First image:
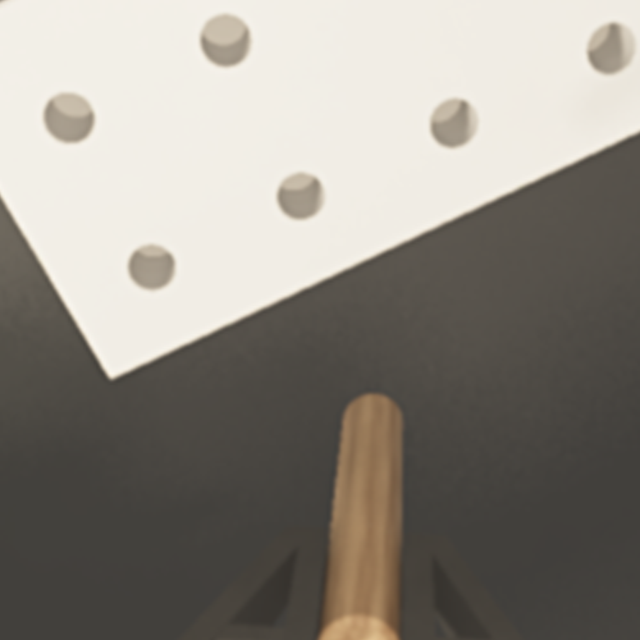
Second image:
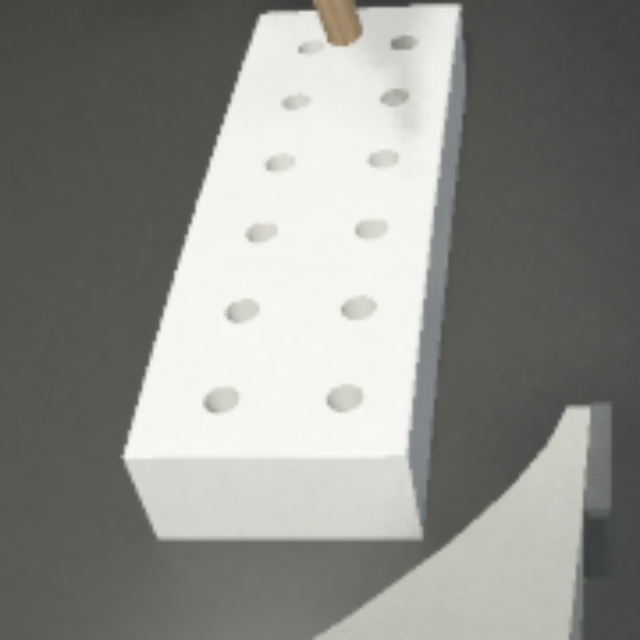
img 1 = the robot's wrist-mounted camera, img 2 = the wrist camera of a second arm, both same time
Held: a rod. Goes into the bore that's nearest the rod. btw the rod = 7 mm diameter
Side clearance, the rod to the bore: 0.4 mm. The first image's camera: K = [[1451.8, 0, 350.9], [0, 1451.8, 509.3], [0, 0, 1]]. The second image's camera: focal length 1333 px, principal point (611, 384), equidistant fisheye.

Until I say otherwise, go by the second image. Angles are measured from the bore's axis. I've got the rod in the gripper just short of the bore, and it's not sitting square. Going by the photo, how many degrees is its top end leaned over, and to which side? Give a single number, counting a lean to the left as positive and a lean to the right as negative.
9°
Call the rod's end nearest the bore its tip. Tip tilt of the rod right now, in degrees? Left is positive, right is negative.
-9°
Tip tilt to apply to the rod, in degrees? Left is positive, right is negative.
+9°
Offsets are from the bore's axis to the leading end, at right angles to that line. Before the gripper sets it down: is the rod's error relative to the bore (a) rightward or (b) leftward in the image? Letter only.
a
